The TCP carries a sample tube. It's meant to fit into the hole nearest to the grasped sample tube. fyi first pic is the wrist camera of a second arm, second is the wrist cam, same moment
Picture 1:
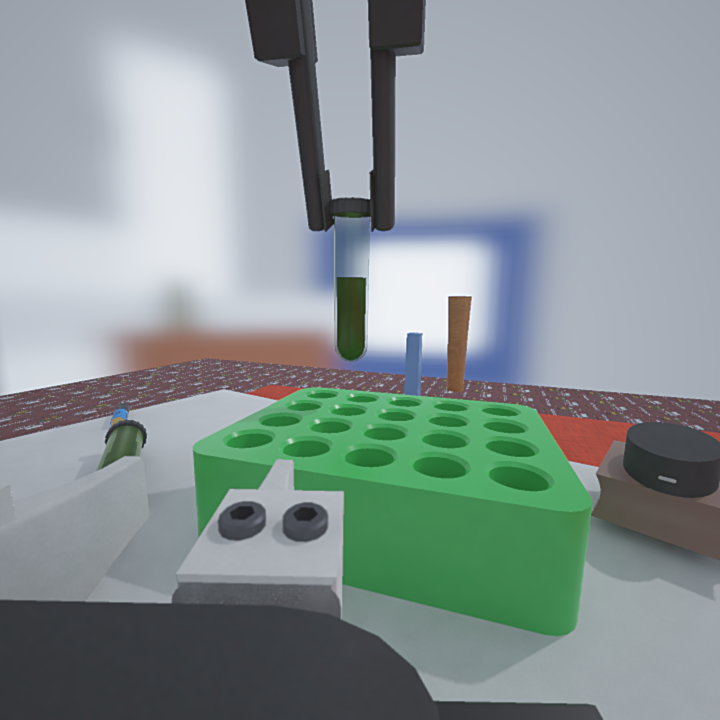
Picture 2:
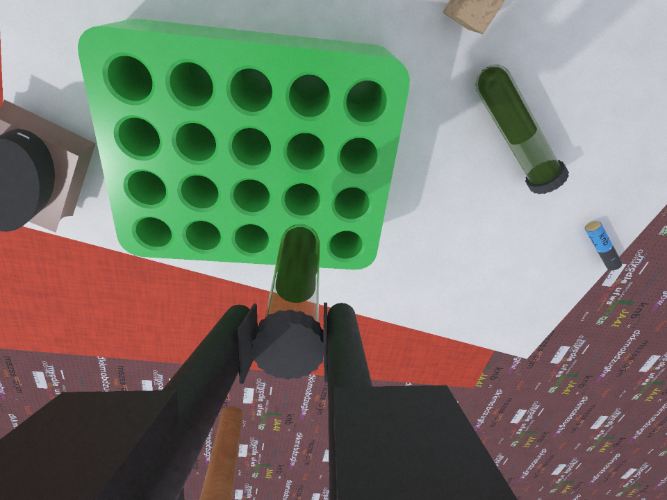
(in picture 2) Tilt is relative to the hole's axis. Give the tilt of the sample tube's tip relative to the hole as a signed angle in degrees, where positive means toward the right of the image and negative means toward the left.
+2°

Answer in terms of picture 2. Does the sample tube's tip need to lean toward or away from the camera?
It needs to lean toward the camera.

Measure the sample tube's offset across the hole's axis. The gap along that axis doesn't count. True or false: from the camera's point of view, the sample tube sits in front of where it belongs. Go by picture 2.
False
